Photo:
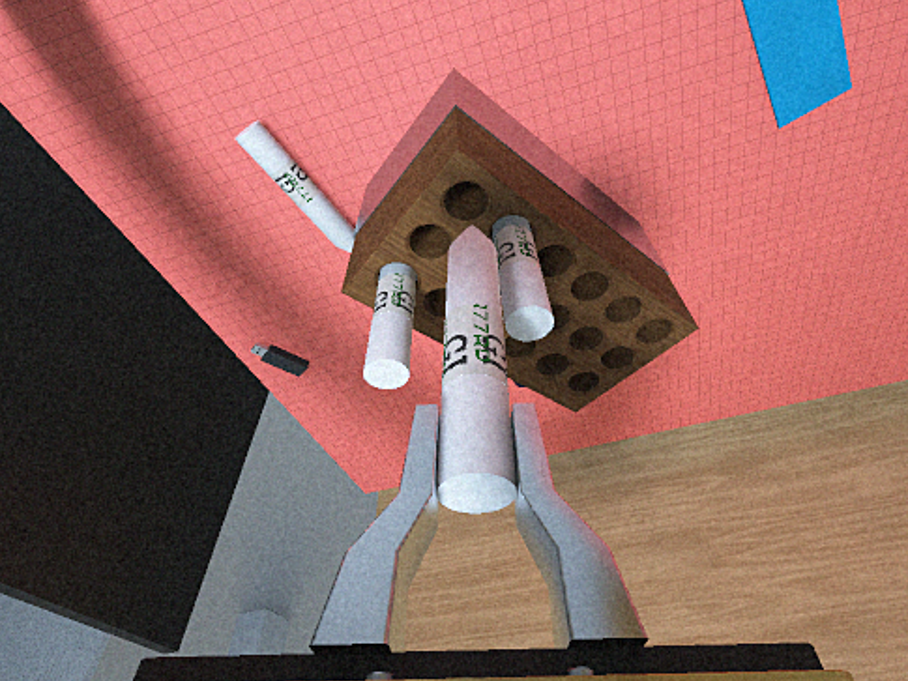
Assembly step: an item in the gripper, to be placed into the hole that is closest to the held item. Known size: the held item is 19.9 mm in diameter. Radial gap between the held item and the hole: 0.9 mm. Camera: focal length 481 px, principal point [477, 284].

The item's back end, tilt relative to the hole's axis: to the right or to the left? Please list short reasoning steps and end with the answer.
Tip at [472, 230]
50 mm back along its center line: [473, 306]
If it were straight, that would be at [478, 306]
The difference has a component of 5.0 px to the left
At about 2.79 px/mm, that's 5.0 / 2.79 = 1.8 mm
Its back end leans asin(1.8 / 50) = 2° that way, so its tip points to the right
Answer: Left

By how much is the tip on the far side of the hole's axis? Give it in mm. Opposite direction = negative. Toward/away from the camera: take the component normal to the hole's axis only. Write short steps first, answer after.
Tip at [472, 230], hole at [466, 203]
Gap along the axis ≈ 27.6 mm
Pushed straight in, it lands at [469, 199]
Its miss has a component of 4.0 px nearer to the camera
Scale that way ≈ 1.82 px/mm
Offset = 4.0 / 1.82 = 2.2 mm
Answer: -2.2

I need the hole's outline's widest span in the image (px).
44

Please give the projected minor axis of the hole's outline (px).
39

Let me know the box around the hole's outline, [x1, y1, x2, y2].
[444, 183, 488, 222]

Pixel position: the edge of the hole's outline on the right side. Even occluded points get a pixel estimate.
[488, 202]

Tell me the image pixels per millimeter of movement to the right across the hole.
2.1

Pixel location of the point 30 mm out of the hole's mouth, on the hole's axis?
[468, 238]

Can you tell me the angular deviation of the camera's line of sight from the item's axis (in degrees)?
33

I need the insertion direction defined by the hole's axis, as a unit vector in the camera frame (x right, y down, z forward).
[-0.05, -0.63, 0.77]
